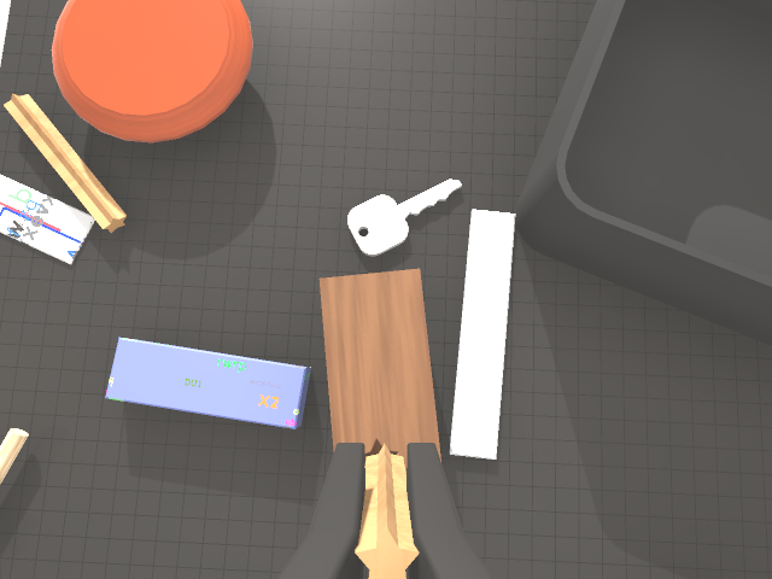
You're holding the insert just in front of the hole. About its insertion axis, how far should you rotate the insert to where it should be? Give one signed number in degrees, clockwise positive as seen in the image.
-6°
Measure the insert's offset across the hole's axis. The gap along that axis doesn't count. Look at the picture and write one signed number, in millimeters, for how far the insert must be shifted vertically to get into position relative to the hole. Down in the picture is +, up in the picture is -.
+3 mm
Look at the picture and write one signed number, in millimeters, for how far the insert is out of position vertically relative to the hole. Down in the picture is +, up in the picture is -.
-3 mm
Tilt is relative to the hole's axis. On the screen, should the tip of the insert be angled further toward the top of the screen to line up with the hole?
No
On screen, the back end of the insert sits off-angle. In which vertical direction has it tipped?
Down
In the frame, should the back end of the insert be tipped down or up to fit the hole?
up
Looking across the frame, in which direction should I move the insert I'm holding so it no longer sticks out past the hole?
To the left.
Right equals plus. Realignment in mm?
-2 mm
